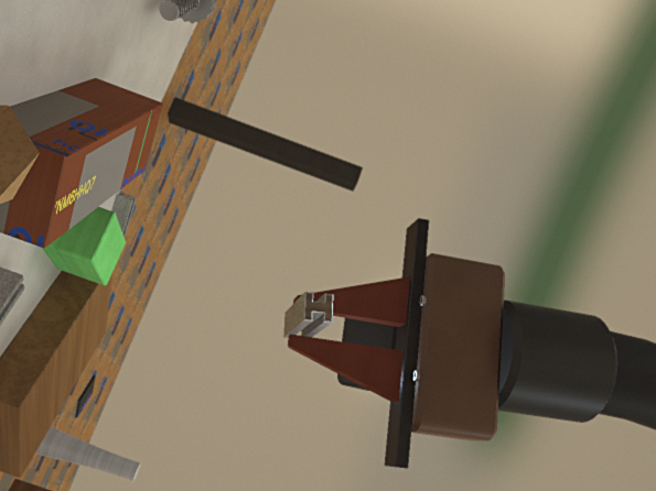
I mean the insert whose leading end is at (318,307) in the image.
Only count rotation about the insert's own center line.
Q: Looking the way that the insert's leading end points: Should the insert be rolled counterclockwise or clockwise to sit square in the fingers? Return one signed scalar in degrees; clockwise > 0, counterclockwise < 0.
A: -5
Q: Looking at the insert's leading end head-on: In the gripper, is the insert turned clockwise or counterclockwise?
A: Counterclockwise
